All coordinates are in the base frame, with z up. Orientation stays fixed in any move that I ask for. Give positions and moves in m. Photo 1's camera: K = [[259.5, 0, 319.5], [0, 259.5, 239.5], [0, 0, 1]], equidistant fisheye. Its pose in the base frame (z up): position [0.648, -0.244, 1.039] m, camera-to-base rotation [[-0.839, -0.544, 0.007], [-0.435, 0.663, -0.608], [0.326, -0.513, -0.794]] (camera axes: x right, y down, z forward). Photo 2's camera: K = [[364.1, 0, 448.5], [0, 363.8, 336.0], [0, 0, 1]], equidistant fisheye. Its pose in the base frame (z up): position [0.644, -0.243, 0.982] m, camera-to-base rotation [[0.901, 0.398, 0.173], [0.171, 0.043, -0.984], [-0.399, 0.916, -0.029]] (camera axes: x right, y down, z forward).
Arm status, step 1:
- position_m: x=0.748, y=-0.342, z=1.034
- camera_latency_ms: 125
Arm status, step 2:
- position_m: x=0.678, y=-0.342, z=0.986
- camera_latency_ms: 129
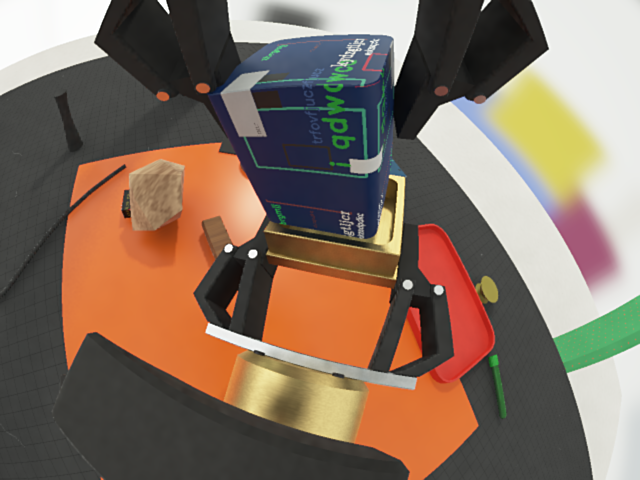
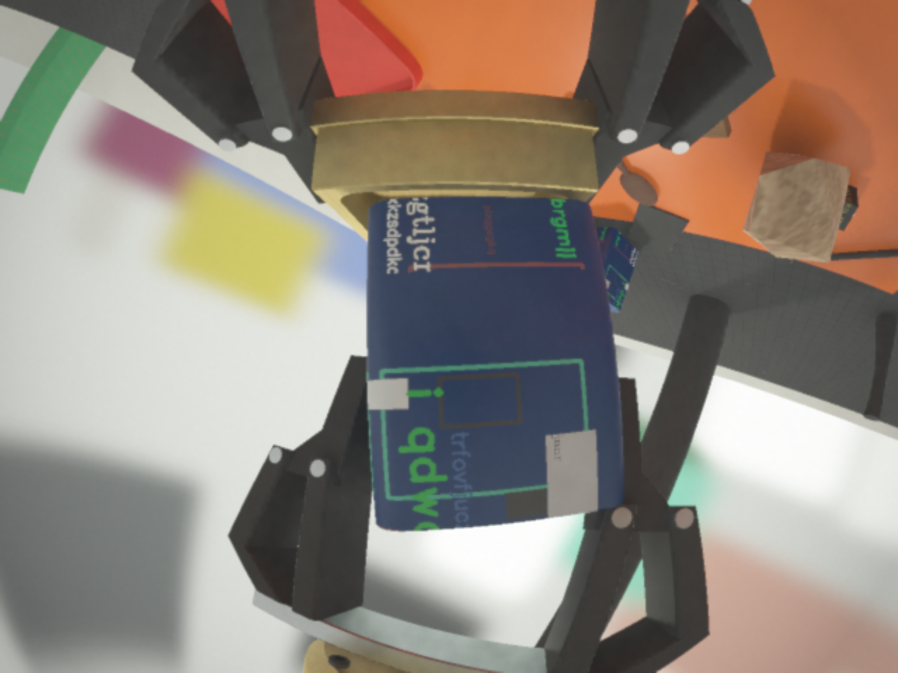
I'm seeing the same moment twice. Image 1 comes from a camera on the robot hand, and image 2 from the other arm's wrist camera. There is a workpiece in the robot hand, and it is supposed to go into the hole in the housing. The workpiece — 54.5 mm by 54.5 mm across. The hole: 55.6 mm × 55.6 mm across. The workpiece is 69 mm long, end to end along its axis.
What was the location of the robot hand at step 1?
x=0.748, y=-0.342, z=1.034
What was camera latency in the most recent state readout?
129 ms
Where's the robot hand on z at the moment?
0.986
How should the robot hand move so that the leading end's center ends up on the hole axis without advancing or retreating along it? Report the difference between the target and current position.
x=-0.005, y=-0.001, z=0.002
